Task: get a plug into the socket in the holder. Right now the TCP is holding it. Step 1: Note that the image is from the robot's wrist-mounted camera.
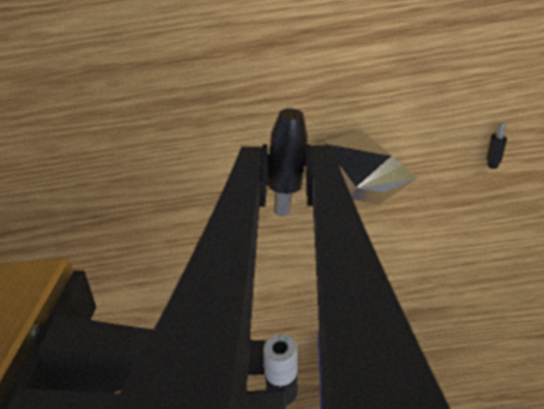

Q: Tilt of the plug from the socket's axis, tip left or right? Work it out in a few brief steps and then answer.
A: Tip at x=281, y=212
30 mm back along its center line: x=290, y=129
If it were straight, that would be at x=278, y=128
The difference has a component of 11.2 px right
At about 3.42 px/mm, that's 11.2 / 3.42 = 3.3 mm
Its tail end leans asin(3.3 / 30) = 6° that way, so its tip points left
=> left
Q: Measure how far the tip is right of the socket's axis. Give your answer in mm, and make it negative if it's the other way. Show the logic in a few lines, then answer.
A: Tip at x=281, y=212, socket at x=280, y=347
Gap along the axis ≈ 64.0 mm
Pushed straight in, it lands at x=286, y=356
Its miss has a component of 6.0 px right
Scale that way ≈ 2.75 px/mm
Offset = 6.0 / 2.75 = 2.2 mm
=> +2.2
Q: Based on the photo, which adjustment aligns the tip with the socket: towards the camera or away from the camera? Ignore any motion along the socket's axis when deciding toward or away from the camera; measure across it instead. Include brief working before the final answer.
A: Tip at x=281, y=212, socket at x=280, y=347
Gap along the axis ≈ 64.0 mm
Pushed straight in, it lands at x=286, y=356
Its miss has a component of 9.0 px towards the camera
Scale that way ≈ 2.37 px/mm
Offset = 9.0 / 2.37 = 3.8 mm
=> away
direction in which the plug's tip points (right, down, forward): [-0.11, 0.91, 0.40]
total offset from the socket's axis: 4.4 mm
